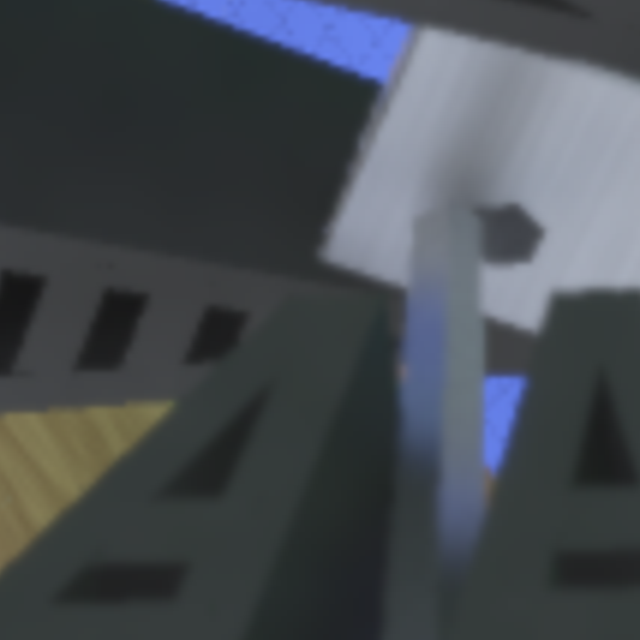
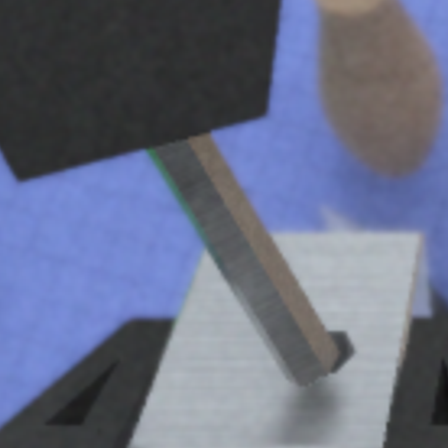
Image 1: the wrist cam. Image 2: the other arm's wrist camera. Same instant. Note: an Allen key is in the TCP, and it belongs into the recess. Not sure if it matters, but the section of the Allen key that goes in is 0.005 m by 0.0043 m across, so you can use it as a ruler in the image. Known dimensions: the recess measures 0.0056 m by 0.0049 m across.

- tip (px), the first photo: (446, 235)
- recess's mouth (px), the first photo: (503, 235)
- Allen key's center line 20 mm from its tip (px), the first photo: (441, 370)
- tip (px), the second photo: (314, 368)
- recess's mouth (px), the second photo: (324, 351)
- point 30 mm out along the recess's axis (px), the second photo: (287, 73)
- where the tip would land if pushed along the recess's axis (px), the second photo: (316, 383)
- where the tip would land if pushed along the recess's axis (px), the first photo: (452, 217)
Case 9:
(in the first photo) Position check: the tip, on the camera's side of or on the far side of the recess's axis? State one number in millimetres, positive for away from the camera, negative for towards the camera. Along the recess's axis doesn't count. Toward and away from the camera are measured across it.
-0.5
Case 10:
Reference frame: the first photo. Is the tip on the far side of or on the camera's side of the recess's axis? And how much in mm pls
0.5 mm to the camera's side
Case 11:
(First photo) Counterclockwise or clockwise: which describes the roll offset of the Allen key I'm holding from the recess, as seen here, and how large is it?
Counterclockwise, 16°.
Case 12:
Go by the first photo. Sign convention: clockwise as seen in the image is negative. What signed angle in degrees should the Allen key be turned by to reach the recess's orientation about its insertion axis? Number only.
-16
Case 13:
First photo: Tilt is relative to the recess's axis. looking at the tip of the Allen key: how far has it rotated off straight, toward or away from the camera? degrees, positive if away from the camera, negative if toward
+20°
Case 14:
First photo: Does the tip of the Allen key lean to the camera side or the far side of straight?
It leans to the far side, by 20°.
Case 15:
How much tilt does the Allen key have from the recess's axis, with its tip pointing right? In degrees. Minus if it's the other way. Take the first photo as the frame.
-6
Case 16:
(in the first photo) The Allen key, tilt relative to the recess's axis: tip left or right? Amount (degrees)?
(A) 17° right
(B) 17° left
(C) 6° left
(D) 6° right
C
